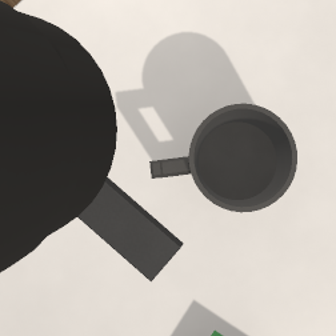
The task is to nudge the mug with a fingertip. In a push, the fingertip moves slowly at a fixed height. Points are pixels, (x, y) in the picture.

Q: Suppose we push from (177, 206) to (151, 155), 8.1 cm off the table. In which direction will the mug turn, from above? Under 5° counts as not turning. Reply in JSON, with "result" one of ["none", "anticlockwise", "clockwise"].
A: {"result": "clockwise"}
